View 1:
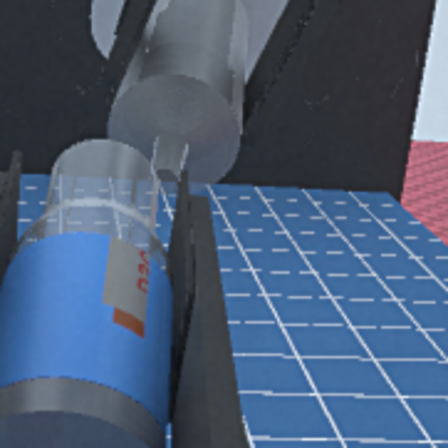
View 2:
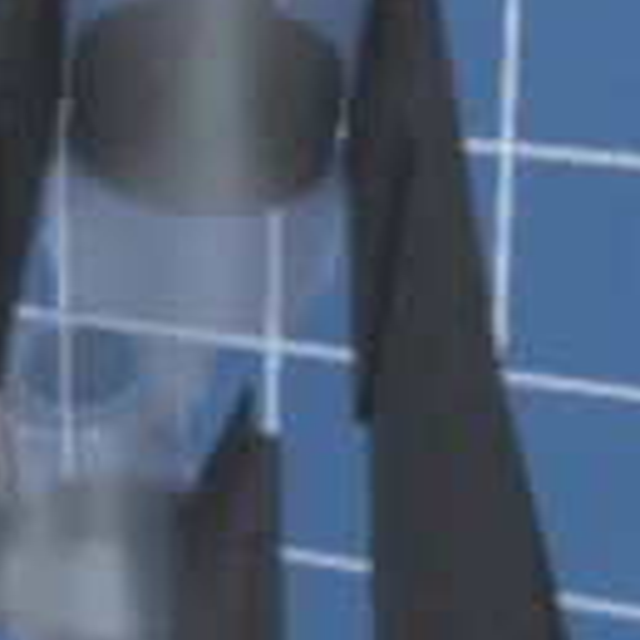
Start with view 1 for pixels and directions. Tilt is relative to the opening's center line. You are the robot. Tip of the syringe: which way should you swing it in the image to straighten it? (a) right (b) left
a
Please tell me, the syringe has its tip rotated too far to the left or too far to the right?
Too far to the left.
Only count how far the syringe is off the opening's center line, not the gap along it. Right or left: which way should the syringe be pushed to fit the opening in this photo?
It should be pushed to the left.
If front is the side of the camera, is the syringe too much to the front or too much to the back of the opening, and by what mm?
Too much to the front, 1 mm.
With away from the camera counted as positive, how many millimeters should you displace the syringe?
1 mm
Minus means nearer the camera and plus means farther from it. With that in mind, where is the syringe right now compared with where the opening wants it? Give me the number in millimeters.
-1 mm
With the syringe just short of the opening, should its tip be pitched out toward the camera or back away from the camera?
Back away from the camera
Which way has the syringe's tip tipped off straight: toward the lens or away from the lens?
Toward the lens, by 6.1°.
